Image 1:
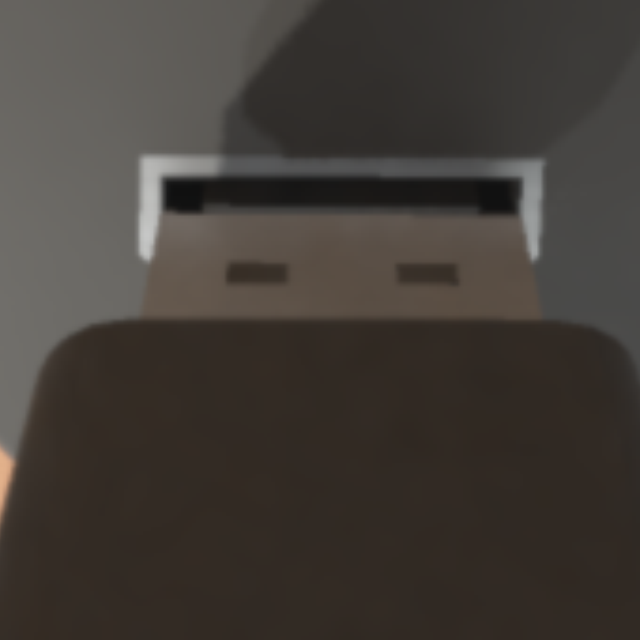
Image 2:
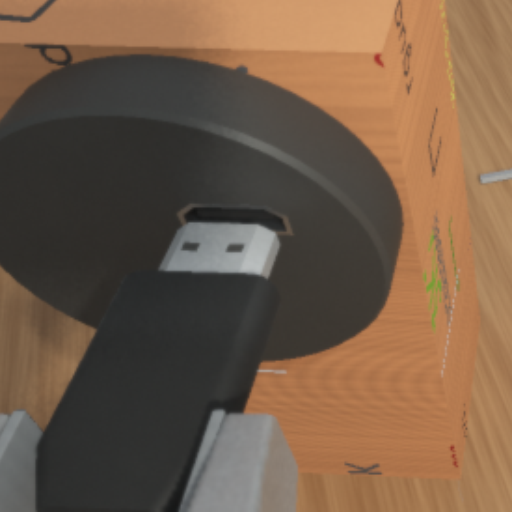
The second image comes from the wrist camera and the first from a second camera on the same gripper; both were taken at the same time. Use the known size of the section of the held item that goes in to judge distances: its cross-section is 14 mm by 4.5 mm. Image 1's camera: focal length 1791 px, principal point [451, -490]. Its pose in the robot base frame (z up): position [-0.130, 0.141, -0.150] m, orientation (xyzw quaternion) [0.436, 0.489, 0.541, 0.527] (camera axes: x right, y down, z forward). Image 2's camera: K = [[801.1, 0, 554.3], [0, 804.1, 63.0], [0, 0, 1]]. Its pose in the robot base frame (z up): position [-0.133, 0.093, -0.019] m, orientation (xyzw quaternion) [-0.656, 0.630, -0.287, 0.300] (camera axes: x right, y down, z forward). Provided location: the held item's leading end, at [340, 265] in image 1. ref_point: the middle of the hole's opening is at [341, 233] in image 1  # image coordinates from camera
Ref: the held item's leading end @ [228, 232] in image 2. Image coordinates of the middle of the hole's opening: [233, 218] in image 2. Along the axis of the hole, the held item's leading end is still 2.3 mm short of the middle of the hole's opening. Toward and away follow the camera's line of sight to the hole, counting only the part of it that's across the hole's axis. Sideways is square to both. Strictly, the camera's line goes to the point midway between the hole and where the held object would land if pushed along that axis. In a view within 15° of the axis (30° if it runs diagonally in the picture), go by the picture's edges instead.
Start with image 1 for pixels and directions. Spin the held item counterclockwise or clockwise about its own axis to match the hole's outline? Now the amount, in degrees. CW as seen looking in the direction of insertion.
0°
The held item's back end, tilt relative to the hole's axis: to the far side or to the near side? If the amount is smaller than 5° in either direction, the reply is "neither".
neither
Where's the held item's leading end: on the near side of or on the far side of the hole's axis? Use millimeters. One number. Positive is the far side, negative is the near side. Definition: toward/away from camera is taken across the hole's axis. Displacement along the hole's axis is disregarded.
0.0
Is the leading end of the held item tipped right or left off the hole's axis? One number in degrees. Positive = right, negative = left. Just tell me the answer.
0
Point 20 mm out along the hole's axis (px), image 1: [342, 605]
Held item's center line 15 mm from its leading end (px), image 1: [340, 540]
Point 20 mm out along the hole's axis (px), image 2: [178, 347]
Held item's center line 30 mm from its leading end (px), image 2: [136, 447]
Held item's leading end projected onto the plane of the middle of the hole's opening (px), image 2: [233, 218]
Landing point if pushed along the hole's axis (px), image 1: [340, 233]
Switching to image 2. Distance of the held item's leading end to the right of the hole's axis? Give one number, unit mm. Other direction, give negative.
0.0
